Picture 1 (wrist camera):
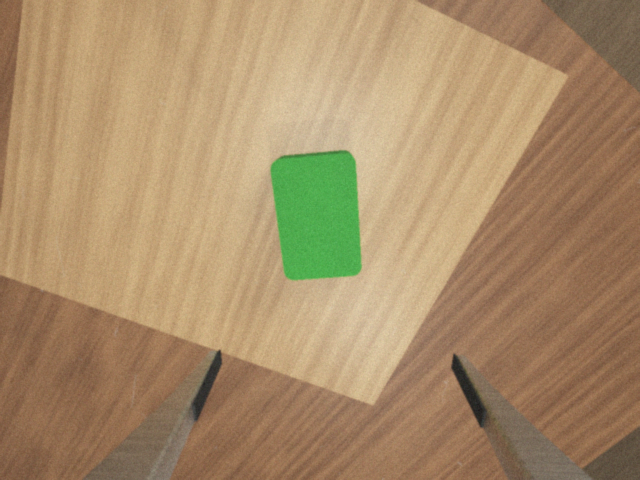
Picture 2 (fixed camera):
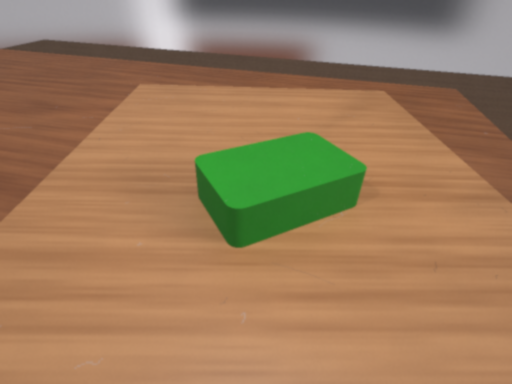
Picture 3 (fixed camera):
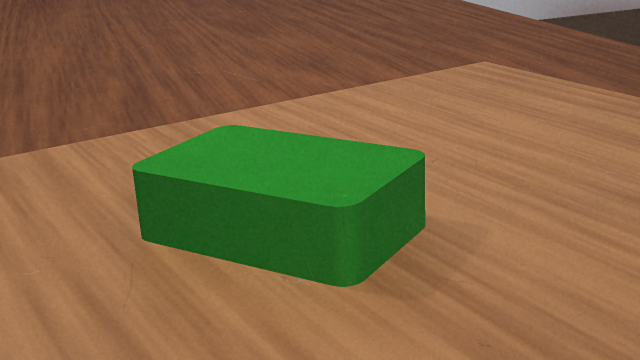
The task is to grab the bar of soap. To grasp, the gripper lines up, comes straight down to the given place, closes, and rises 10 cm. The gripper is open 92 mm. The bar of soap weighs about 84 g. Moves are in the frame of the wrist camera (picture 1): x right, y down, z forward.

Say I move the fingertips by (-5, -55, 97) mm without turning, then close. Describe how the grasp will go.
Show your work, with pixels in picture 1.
Open fingertips: (255, 227) and (390, 229)
Their height above the table: 15 mm
Way in: clear.
The fingers overlap it by 9 mm from their tips.
Width at the pads: 53 mm
Once gripped, the pads press on it about 5° from head-on.
Weight: about 84 g
Center of mass: (318, 216), 8 mm horizontally from the middle of where it's gripped
The pads can hold that.
Answer: It's held firmly, and lifts cleanly.
